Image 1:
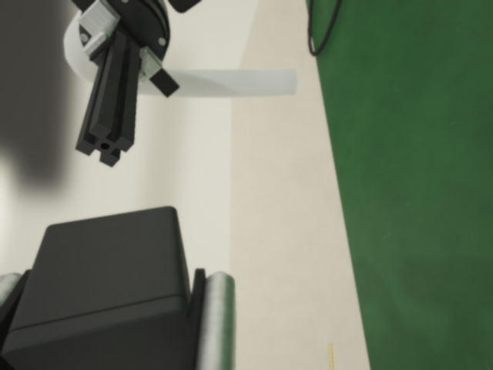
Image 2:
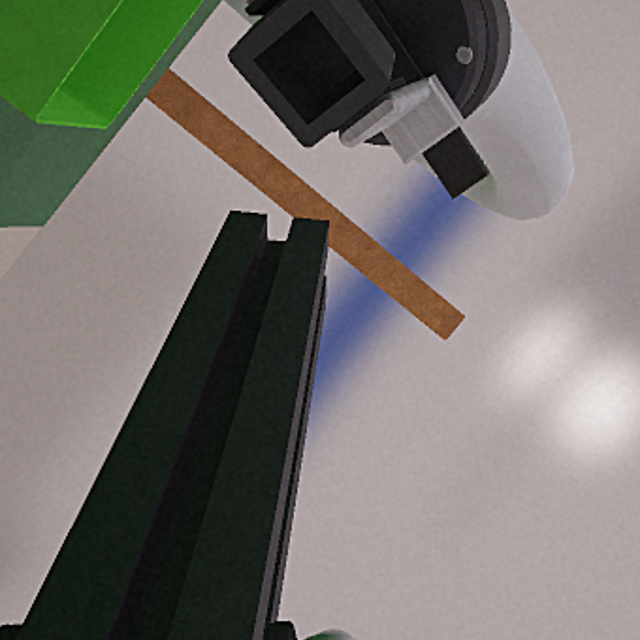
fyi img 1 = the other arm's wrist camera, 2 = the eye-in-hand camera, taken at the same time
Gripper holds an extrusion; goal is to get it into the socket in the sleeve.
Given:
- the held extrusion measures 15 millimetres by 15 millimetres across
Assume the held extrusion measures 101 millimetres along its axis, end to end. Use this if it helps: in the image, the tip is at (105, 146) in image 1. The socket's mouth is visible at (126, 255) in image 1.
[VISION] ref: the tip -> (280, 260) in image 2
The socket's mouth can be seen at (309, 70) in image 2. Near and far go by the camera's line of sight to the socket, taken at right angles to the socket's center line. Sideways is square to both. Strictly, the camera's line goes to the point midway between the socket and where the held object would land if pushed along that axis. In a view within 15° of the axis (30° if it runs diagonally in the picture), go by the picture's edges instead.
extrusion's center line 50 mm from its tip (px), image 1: (115, 86)
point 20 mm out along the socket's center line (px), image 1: (130, 199)
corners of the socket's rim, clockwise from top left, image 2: (252, 60), (311, 10), (365, 80), (307, 125)
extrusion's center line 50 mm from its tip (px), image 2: (225, 442)
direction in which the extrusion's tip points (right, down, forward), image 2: [-0.11, -0.55, 0.83]
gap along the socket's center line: 61.6 mm
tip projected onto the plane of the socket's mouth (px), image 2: (328, 132)
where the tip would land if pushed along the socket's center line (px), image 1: (75, 282)
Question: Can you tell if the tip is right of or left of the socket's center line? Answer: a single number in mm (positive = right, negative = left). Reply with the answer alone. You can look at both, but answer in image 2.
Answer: 8.9
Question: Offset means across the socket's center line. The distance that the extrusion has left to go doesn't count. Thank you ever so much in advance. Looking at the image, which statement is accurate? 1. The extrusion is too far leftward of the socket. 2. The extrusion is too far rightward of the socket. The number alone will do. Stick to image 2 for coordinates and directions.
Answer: 2
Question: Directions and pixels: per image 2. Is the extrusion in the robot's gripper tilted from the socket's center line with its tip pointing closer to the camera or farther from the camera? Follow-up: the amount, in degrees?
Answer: farther, 6 degrees
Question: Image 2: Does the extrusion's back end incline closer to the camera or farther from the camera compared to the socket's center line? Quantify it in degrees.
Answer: closer, 6 degrees
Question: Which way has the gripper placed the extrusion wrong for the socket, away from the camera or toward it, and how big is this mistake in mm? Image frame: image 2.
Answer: Away from the camera, 10.2 mm.
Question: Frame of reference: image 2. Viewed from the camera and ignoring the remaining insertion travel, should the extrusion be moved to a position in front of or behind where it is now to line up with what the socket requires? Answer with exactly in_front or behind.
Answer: in_front
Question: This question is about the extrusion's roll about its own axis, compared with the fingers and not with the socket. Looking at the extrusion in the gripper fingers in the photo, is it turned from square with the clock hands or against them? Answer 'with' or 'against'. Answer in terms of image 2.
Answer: with
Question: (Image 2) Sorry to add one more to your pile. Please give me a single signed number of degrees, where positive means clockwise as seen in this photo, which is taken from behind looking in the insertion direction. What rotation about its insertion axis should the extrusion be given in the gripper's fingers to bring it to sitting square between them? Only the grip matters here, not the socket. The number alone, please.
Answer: -8
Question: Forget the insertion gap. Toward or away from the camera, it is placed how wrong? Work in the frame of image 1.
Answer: Too far away from the camera
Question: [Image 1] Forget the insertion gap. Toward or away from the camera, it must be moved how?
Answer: Toward the camera
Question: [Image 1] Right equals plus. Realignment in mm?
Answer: 9.6 mm
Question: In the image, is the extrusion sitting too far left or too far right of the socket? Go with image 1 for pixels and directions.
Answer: Left
